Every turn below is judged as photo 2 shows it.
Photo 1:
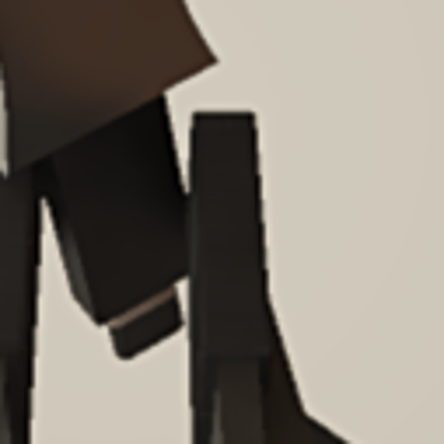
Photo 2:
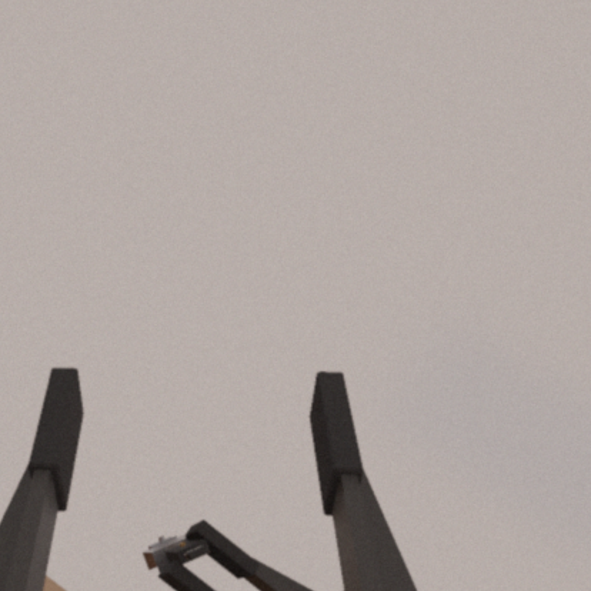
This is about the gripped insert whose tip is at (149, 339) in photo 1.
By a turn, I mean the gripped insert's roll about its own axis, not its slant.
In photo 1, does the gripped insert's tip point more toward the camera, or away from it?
Away
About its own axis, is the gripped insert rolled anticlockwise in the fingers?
No
